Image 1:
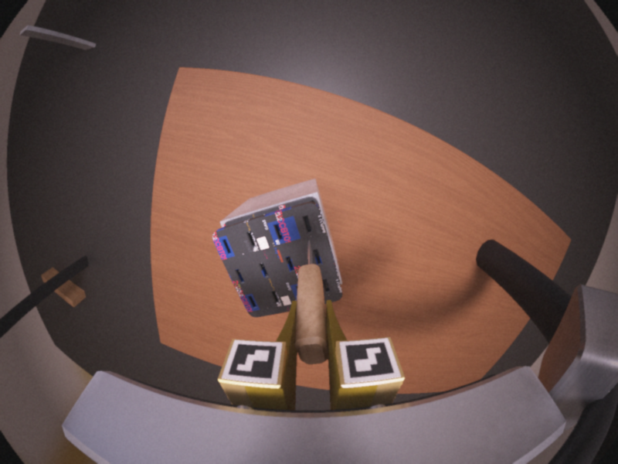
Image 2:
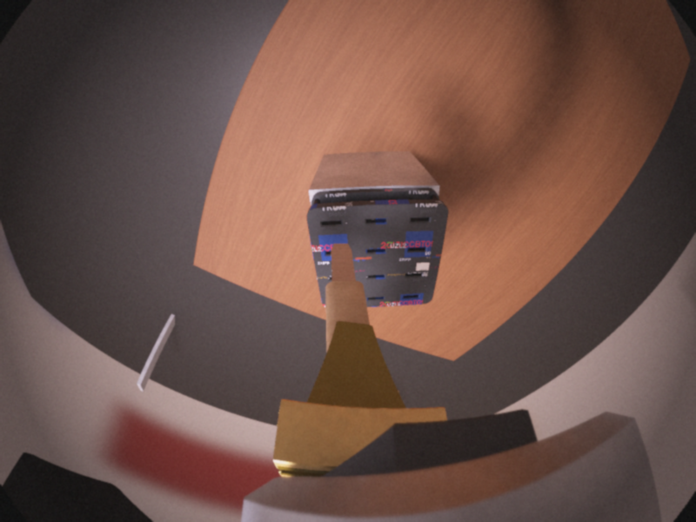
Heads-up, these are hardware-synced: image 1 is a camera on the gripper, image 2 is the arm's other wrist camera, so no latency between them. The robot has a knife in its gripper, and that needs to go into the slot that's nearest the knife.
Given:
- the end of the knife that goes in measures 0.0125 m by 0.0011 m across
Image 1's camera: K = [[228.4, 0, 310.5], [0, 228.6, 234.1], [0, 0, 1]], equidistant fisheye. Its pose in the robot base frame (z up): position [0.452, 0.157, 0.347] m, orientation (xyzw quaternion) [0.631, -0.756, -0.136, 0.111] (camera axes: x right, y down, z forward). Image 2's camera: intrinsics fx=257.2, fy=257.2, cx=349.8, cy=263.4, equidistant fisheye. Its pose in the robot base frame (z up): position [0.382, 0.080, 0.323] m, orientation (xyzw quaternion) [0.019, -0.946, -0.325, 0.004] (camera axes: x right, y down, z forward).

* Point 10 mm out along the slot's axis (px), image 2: (330, 230)
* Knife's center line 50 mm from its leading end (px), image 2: (345, 300)
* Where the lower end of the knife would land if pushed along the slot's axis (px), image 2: (342, 222)
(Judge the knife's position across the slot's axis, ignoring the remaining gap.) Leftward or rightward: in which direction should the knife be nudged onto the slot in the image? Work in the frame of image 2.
Leftward
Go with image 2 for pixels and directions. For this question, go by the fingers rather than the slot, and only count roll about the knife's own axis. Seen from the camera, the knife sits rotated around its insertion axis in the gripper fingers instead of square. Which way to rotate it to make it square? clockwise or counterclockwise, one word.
clockwise
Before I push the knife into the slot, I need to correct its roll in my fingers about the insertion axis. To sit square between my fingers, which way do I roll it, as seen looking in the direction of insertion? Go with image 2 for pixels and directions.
Clockwise
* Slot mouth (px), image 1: (307, 224)
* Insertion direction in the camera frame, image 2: [0.01, -0.61, 0.79]
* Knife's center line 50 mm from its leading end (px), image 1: (311, 284)
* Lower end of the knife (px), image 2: (340, 243)
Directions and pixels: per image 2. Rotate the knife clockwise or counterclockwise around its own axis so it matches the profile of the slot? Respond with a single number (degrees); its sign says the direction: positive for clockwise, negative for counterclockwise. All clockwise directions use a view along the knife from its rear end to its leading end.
-6
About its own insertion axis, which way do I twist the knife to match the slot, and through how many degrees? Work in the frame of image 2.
Counterclockwise, through 6 degrees.
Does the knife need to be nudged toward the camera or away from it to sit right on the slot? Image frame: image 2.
Away from it
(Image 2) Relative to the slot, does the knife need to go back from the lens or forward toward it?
Back from the lens, 1.6 mm.
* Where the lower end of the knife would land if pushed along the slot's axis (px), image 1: (310, 232)
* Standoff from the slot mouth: 27.8 mm
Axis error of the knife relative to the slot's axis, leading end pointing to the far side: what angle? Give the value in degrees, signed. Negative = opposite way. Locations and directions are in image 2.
1
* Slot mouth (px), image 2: (331, 223)
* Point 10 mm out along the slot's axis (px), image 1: (307, 228)
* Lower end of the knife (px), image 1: (310, 245)
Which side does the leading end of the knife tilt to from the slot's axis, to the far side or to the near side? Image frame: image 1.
Near side
